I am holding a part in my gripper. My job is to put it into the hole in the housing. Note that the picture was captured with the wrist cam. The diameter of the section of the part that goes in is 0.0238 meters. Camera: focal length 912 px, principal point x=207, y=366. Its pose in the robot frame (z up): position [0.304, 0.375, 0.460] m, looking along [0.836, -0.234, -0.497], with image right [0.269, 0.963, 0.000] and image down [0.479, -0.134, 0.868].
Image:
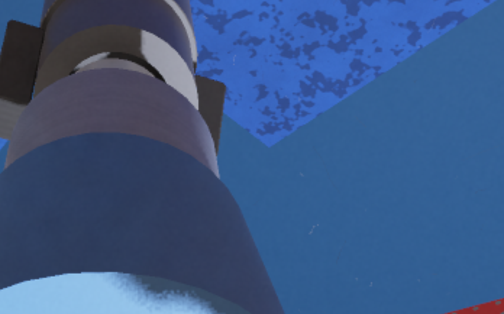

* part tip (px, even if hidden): x=114, y=109
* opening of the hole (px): x=116, y=107
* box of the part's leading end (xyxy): [63, 59, 165, 155]
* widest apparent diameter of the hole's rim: 113 px
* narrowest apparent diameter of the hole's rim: 105 px
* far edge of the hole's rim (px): x=115, y=157
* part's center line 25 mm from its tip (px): x=113, y=162
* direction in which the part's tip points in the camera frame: [-0.07, -0.65, 0.76]
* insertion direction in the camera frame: [-0.07, -0.65, 0.76]
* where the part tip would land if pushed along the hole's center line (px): x=114, y=97
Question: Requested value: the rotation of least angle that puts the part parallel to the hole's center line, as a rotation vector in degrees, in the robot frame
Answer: [0, 0, 0]
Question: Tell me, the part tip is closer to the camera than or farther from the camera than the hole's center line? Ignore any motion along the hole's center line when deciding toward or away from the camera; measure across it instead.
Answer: closer
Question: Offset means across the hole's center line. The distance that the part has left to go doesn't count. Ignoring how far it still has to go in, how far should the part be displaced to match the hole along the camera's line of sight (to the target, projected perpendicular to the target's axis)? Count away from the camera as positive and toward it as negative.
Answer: +2 mm
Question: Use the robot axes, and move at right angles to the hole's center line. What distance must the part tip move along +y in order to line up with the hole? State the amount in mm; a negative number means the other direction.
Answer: 0
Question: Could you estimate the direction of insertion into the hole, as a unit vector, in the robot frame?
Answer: [0.31, -0.16, -0.94]
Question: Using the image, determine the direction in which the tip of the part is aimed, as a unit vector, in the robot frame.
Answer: [0.31, -0.16, -0.94]
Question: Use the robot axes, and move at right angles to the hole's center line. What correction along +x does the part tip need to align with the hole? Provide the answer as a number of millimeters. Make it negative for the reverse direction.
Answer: 2
